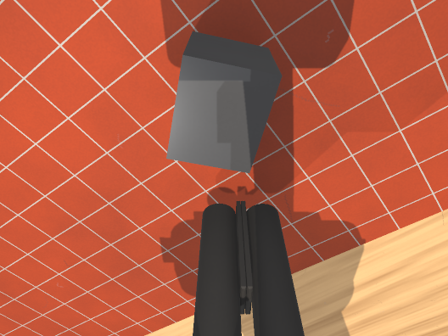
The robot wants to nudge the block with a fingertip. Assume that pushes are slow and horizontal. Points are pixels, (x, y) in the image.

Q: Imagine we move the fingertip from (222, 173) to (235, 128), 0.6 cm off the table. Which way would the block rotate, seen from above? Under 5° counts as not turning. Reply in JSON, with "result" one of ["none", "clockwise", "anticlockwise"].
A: {"result": "anticlockwise"}
